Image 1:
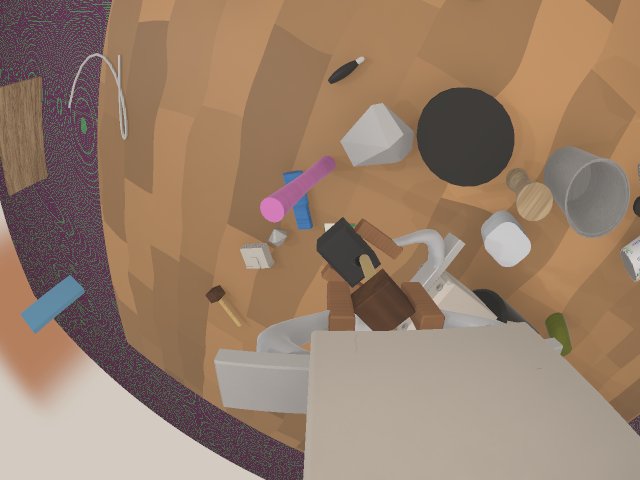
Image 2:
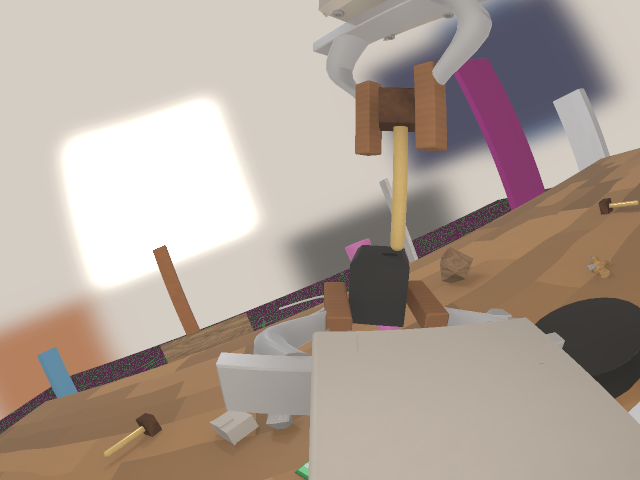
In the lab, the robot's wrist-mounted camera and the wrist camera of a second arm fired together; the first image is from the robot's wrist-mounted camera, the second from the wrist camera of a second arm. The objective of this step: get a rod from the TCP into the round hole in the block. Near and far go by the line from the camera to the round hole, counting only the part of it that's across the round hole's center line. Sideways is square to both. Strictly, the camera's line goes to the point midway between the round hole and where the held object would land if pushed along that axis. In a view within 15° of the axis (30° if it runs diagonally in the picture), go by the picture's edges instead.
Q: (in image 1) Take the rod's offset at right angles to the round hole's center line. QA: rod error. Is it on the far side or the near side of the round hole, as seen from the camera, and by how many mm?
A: Near side, 2 mm

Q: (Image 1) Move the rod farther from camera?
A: Yes

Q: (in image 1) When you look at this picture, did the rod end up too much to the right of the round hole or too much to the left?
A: right

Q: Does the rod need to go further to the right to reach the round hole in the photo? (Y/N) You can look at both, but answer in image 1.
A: N

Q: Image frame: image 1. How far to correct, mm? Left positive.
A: 2 mm
